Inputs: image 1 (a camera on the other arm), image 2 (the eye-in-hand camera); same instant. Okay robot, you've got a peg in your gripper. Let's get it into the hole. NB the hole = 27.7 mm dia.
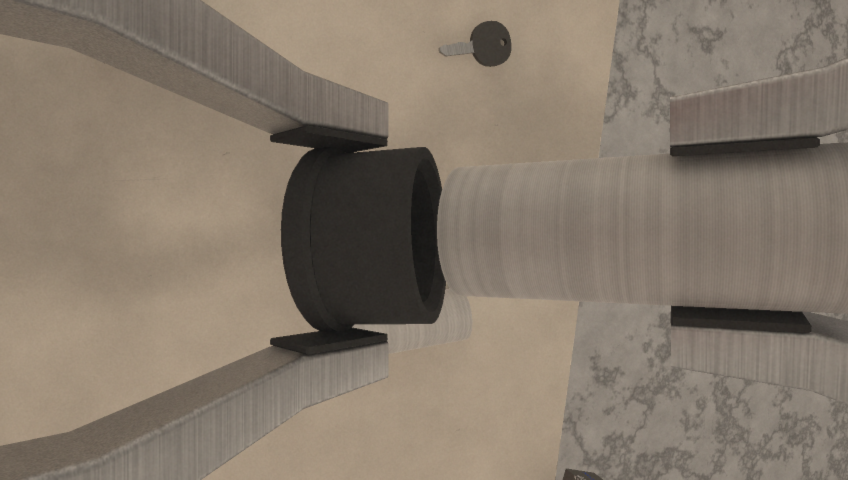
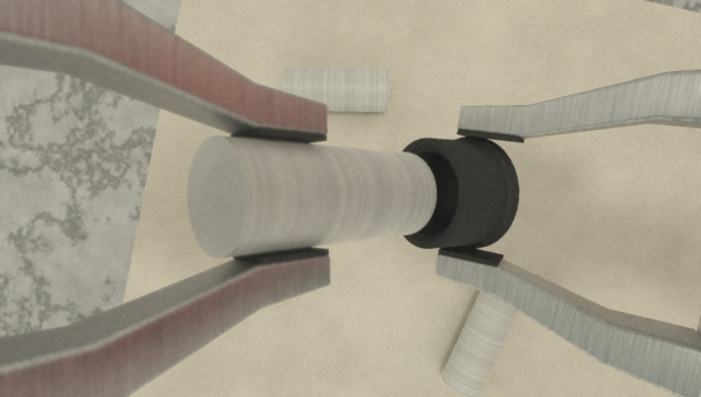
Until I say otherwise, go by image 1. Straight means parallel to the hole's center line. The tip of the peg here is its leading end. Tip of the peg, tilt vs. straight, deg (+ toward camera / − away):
-12°
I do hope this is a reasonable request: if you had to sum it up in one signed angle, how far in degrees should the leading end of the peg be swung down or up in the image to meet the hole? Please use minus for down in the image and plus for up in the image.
-2°
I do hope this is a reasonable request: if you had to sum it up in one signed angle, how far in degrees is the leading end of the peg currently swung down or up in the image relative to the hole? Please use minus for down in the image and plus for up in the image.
+2°
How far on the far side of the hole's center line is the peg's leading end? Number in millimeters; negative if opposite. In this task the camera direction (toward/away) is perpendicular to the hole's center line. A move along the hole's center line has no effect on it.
3.3
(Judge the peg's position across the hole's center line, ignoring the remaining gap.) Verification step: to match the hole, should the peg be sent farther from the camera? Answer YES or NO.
NO
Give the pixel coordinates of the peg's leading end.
[462, 231]
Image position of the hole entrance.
[430, 235]
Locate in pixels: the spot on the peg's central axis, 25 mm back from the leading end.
[585, 230]
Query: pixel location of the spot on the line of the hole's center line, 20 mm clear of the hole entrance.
[528, 230]
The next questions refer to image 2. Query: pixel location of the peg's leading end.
[401, 193]
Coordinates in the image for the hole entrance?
[423, 193]
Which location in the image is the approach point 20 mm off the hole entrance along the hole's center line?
[373, 194]
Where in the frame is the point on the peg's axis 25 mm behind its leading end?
[347, 194]
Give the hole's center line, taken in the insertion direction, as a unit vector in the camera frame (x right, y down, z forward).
[0.84, -0.02, 0.54]
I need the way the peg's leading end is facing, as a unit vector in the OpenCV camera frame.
[0.71, -0.02, 0.70]
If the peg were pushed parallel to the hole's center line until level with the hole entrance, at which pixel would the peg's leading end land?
[416, 193]
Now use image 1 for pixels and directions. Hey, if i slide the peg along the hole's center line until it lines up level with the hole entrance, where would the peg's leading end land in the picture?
[433, 232]
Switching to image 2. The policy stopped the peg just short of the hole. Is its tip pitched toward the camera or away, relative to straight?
Its tip is pitched away from the camera.
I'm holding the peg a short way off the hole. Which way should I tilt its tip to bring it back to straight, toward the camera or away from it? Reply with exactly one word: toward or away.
toward
